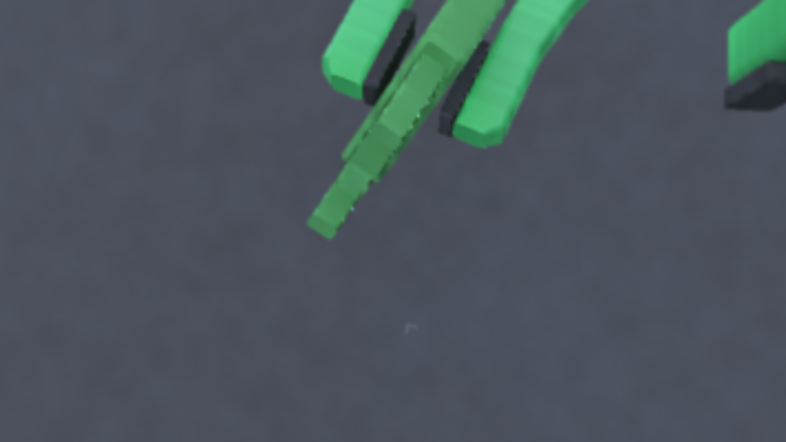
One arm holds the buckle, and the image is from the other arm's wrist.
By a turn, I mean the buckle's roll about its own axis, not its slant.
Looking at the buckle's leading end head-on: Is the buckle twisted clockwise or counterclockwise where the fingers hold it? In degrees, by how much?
Clockwise, 18.3°

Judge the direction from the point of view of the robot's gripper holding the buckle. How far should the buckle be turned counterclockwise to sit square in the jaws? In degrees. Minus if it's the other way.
-18.3

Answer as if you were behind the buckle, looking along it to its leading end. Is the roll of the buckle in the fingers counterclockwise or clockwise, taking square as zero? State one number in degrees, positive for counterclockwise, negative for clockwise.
18.3
